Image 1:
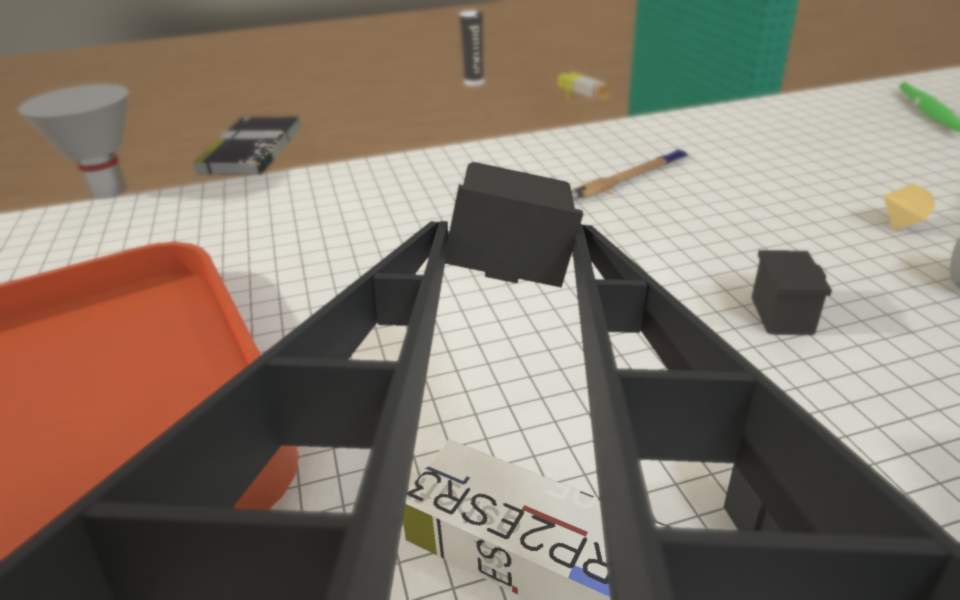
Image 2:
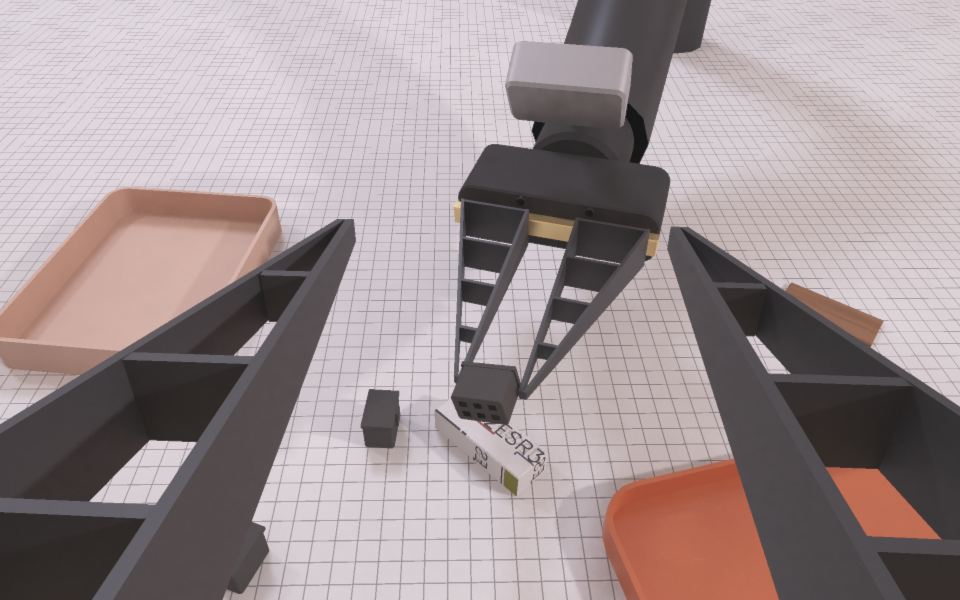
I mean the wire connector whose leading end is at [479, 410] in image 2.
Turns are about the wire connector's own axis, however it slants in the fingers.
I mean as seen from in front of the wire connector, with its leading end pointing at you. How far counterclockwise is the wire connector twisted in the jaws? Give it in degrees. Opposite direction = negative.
+11

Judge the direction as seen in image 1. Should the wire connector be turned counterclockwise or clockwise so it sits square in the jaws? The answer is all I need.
counterclockwise

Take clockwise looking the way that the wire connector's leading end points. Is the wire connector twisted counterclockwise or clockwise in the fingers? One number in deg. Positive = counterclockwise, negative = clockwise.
-11
